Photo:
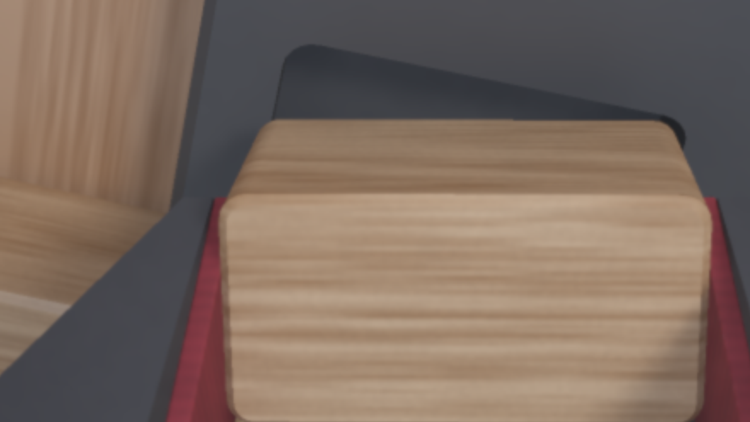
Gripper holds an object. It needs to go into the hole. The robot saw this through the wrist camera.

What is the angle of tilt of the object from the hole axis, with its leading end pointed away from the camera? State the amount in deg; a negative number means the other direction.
14
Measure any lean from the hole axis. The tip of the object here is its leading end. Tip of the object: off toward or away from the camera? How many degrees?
Away, 14°
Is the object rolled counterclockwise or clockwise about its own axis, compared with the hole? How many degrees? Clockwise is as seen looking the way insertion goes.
counterclockwise, 13 degrees
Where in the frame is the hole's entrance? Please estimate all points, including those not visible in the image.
[468, 169]
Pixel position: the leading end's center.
[466, 219]
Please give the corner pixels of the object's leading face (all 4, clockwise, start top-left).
[264, 124], [668, 125], [661, 311], [270, 309]
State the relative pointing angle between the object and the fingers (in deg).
24 degrees
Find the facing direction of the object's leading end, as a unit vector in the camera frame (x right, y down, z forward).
[0.01, -0.21, 0.98]
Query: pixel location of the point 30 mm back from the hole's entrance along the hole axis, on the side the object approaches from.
[469, 371]
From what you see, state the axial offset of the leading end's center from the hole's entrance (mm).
9 mm
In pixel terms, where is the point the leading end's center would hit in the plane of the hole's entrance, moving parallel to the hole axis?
[466, 170]
